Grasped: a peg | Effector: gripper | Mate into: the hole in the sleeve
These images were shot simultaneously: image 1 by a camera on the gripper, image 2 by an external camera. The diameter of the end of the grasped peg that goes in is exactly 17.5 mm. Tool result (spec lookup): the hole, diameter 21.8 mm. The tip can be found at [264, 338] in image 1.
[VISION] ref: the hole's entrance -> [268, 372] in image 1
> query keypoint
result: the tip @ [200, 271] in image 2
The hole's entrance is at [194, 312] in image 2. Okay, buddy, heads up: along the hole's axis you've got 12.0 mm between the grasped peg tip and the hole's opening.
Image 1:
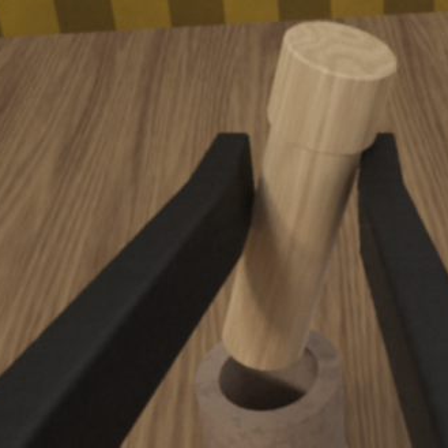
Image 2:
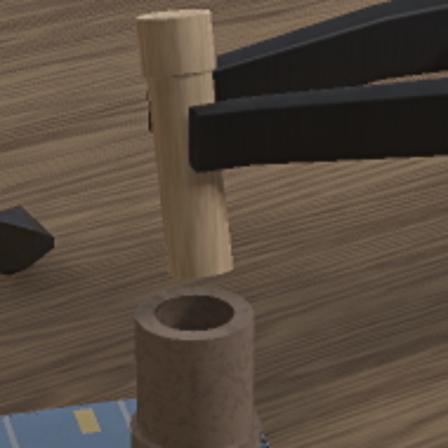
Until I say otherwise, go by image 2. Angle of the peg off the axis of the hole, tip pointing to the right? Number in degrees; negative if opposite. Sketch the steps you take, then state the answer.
Tip at [200, 271]
50 mm back along its center line: [180, 88]
If it were straight, that would be at [199, 99]
The difference has a component of 18.6 px to the left
At about 3.8 px/mm, that's 18.6 / 3.8 = 4.9 mm
Its rear end leans asin(4.9 / 50) = 6° that way, so its tip points to the right
Answer: 6
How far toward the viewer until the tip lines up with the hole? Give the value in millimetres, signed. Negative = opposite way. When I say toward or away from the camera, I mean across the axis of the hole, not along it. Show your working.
Image 2: tip at [200, 271], hole at [194, 312]
Image 1: tip at [264, 338], hole at [268, 372]
Let g be the gap along the axis, d the offset away from image 2's camera, and s the offset to the right in image 2
s ≈ 1.8 mm
In image 2 it looks 11.2 mm out along the axis: 0.89 g + 0.45 d = 11.2
In image 1 it looks -0.2 mm across the axis (right is positive): 0.8 d - 0.6 s = -0.2
Solving: g = 12.0 mm, d = 1.1 mm
Answer: 1.1
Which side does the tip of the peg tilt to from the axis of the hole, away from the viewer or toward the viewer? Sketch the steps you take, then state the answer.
If it were straight, the peg would be seen about 64° from end-on
It's seen about 79° from end-on
Its rear end leans 79 - 64 = 15° away from the viewer, so its tip points toward the viewer
Answer: toward
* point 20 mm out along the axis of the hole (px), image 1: [260, 302]
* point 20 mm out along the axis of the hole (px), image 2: [193, 246]
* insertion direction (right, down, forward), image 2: [-0.01, 0.92, 0.39]
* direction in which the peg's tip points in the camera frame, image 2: [0.10, 0.98, 0.14]
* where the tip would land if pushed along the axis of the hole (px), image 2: [200, 310]
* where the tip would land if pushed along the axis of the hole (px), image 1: [268, 380]
